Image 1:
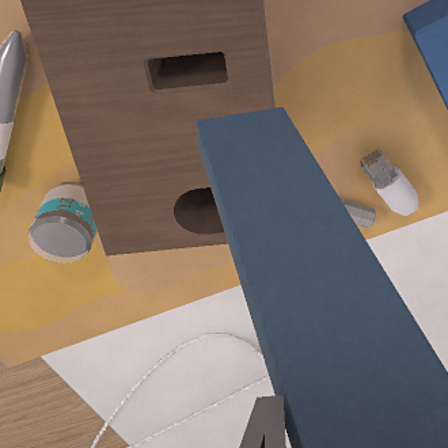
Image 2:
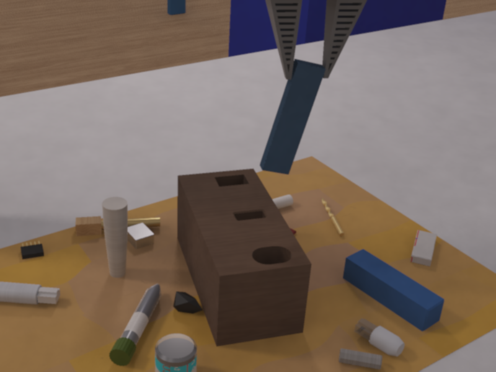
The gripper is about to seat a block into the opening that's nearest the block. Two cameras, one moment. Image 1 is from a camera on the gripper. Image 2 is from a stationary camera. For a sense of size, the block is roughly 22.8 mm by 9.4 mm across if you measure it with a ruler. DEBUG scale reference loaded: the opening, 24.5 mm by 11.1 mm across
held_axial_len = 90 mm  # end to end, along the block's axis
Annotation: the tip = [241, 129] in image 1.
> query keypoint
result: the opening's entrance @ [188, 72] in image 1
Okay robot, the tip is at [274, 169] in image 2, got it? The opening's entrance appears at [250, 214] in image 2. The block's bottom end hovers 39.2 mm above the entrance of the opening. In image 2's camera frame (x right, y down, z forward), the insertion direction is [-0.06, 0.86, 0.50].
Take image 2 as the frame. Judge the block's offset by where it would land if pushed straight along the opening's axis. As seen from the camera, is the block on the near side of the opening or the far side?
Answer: far

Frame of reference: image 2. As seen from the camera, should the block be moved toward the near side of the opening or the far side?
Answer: near

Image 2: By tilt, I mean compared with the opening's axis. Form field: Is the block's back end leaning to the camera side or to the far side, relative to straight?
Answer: The back end leans 5° to the far side.

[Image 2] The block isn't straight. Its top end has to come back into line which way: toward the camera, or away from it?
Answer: toward

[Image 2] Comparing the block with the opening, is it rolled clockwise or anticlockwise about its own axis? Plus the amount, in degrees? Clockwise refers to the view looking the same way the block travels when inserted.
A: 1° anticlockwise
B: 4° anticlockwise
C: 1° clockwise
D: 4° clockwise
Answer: D

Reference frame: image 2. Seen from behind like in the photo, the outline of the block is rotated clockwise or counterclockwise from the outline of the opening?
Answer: clockwise

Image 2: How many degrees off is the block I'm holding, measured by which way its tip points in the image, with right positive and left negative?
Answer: -13°

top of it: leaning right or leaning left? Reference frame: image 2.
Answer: right
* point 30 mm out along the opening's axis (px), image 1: [177, 121]
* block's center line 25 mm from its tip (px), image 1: [267, 184]
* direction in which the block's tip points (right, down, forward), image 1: [-0.27, -0.47, 0.84]
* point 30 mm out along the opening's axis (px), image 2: [252, 182]
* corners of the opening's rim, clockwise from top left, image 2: [233, 212], [262, 209], [266, 216], [237, 220]
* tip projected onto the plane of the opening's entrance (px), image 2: [270, 211]
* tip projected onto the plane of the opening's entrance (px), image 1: [243, 63]

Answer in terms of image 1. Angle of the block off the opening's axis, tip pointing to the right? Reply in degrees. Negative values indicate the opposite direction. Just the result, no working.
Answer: -13

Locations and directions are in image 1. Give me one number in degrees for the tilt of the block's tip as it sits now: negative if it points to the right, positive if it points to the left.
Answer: +13°
